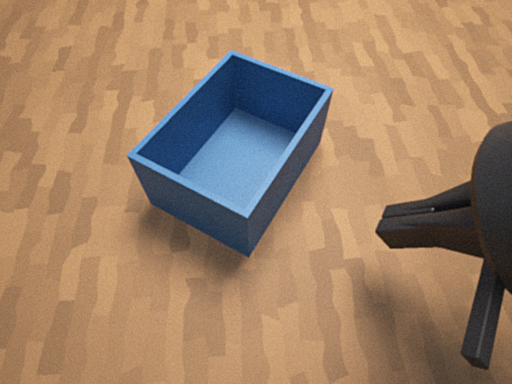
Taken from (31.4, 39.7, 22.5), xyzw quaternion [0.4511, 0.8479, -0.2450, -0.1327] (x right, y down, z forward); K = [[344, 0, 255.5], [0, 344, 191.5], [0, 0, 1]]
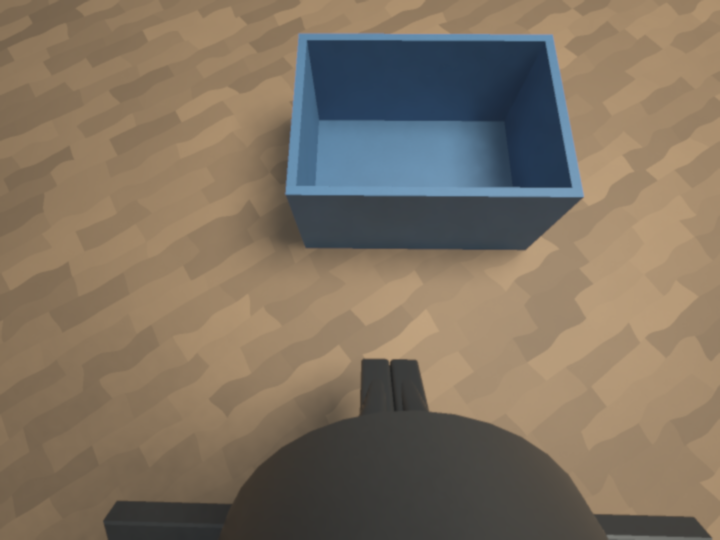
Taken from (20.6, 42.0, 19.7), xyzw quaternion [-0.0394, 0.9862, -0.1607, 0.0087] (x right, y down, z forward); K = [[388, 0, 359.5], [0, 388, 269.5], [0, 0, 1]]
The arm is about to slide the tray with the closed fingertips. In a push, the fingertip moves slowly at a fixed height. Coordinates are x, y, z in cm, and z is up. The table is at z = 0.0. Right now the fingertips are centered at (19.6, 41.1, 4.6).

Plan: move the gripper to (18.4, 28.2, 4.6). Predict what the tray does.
It slides along with almost no turn.

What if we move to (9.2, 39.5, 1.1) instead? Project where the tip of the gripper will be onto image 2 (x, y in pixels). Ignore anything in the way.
(608, 365)
